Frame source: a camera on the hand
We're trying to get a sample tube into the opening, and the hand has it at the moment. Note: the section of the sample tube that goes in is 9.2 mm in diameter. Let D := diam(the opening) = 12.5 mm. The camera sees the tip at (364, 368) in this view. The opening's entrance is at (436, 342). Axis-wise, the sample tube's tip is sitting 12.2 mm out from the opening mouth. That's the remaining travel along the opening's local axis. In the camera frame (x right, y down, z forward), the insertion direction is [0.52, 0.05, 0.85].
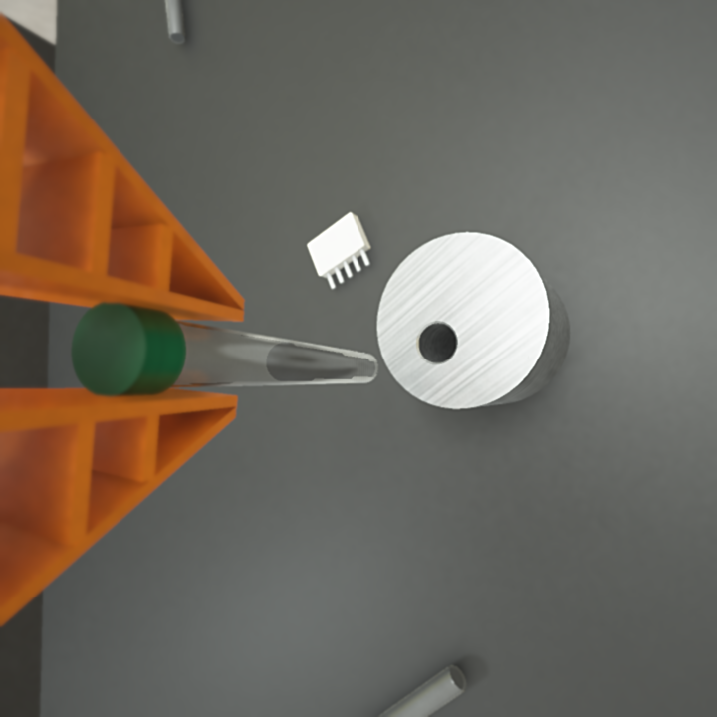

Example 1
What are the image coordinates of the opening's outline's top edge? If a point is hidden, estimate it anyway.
(439, 322)
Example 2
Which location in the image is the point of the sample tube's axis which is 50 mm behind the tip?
(288, 362)
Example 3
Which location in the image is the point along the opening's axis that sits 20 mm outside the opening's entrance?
(408, 336)
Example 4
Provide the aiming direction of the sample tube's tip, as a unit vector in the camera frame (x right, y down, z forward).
[0.32, 0.04, 0.94]
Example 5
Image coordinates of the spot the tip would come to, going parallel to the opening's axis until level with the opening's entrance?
(383, 369)
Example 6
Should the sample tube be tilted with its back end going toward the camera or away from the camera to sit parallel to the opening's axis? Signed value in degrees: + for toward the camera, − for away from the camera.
-12
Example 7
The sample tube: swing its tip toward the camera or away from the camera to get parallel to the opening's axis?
Toward
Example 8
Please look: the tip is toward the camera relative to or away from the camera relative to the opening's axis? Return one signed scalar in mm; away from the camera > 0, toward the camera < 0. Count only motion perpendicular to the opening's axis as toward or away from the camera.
17
